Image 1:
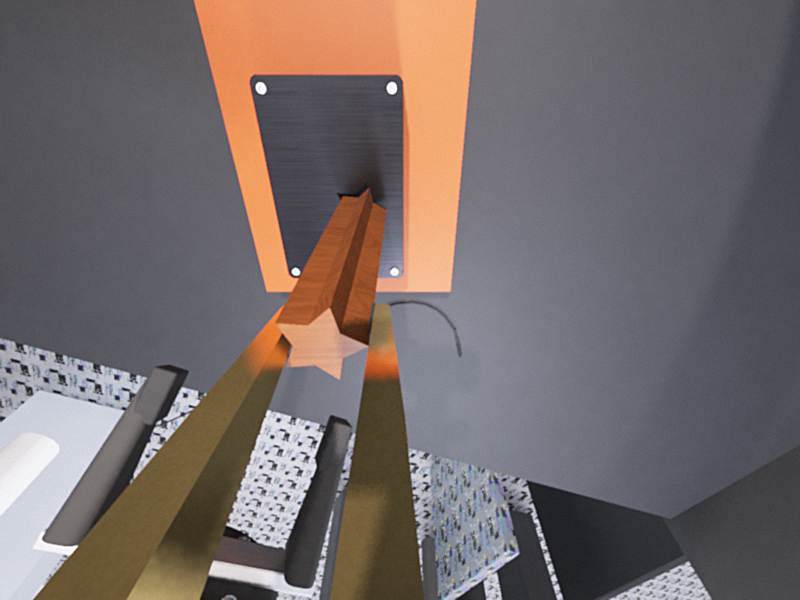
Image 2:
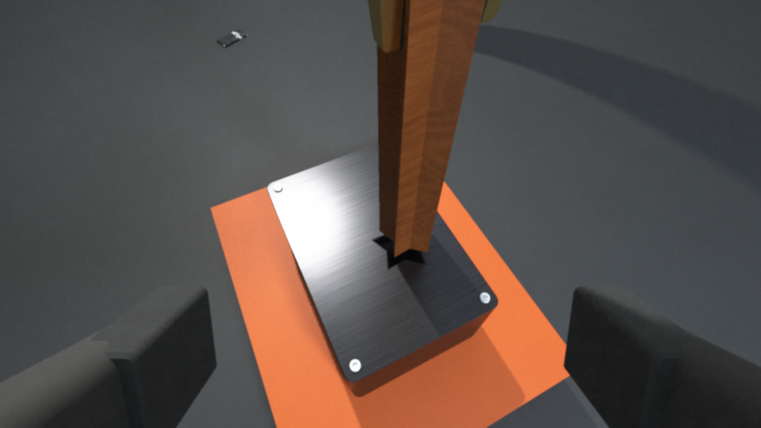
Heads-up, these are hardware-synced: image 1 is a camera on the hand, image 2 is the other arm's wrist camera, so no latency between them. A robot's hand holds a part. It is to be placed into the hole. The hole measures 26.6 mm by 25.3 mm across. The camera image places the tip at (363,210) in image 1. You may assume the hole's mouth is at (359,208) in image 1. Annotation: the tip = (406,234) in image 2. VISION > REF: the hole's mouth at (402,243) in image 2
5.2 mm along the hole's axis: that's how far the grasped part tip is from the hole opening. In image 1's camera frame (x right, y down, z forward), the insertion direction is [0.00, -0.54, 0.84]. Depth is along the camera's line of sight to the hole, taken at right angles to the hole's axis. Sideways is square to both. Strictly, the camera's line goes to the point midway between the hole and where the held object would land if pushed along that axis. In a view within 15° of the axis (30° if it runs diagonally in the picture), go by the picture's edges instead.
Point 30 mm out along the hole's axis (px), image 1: (352,227)
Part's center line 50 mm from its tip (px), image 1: (351,246)
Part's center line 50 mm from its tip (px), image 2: (414,165)
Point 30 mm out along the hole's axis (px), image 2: (405,209)
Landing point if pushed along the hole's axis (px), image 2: (406,240)
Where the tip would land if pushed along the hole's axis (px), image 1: (364,207)
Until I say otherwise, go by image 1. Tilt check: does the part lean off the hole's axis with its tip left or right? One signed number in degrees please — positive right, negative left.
0.1
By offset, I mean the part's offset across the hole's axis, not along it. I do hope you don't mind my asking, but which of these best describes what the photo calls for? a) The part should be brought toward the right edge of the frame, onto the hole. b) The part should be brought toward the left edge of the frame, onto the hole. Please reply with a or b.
b
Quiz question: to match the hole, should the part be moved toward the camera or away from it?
Away from it
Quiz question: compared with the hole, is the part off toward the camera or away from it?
Toward it
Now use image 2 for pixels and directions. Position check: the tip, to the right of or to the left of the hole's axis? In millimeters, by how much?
Right, 1.7 mm
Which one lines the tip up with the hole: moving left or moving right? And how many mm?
Left, 1.7 mm
